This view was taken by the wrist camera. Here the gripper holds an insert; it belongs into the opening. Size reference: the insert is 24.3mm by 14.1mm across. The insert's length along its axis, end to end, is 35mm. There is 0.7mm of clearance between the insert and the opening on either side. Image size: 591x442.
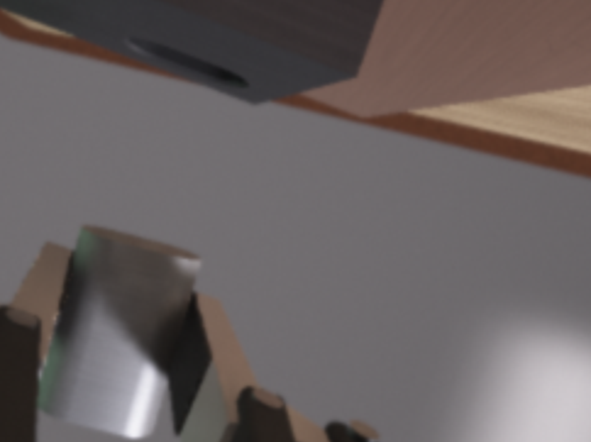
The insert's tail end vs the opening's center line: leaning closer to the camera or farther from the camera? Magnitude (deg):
4.4° farther
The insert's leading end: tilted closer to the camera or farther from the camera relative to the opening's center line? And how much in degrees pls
4.4° closer
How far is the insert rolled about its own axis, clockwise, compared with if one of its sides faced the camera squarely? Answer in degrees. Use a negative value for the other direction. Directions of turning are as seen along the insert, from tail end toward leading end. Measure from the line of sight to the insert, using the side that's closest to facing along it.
6.9
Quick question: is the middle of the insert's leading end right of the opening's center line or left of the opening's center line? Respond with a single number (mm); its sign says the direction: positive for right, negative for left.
3.5
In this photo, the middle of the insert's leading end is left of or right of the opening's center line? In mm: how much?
3.5 mm right
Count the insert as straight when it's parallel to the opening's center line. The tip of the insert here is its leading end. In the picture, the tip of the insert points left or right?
left
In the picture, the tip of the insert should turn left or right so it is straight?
right
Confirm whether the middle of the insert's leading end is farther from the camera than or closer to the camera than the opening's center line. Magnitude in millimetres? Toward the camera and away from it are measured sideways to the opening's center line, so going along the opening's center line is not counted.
Can't tell exactly from this view: somewhere between 8.0 mm closer and 3.0 mm farther. A closer look or another angle would help.
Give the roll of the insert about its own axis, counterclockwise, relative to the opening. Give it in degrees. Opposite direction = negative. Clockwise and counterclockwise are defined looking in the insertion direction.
2.1
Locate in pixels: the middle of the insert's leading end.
(141, 242)
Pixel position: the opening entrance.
(186, 63)
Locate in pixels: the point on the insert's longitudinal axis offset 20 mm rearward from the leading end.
(114, 339)
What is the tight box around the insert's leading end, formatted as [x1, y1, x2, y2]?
[81, 225, 201, 260]
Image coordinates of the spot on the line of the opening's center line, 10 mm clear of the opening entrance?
(169, 109)
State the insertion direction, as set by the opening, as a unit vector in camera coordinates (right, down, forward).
[0.33, -0.94, 0.01]
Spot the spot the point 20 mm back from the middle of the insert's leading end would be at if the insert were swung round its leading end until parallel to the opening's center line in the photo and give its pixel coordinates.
(107, 339)
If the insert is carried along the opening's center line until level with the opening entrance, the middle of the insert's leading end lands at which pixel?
(204, 63)
